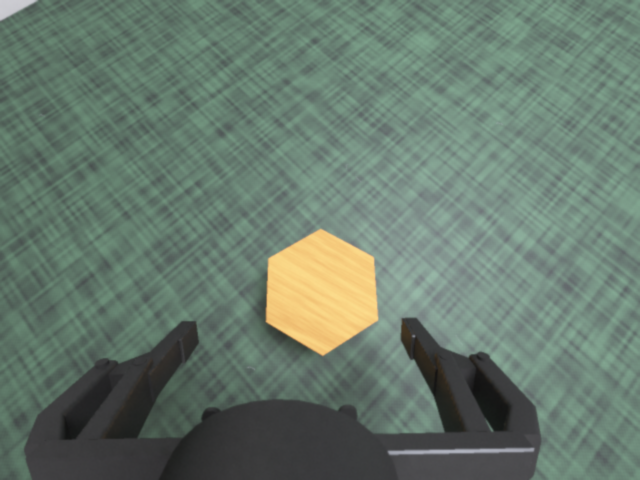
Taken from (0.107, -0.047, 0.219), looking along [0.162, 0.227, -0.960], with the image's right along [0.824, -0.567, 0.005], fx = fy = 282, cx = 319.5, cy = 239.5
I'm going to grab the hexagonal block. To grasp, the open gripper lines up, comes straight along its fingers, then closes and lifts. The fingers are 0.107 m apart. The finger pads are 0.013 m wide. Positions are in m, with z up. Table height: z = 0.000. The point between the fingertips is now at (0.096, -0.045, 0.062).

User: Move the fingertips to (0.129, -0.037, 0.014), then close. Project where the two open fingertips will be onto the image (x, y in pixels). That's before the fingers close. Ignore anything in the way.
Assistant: (261, 292) and (409, 290)

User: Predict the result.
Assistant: It's held firmly, and lifts cleanly.
